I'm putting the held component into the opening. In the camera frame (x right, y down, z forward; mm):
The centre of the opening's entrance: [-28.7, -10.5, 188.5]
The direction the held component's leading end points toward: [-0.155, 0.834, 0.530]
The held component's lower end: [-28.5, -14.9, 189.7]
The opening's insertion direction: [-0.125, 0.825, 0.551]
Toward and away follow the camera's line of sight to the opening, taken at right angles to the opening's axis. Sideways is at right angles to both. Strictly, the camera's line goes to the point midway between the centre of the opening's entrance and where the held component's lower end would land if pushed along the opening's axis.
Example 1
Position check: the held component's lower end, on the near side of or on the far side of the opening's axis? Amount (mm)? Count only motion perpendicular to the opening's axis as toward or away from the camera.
Far side, 3 mm
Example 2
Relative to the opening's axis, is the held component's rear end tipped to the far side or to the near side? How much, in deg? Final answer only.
Far side, 1°
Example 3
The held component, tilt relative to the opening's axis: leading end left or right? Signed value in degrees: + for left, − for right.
2
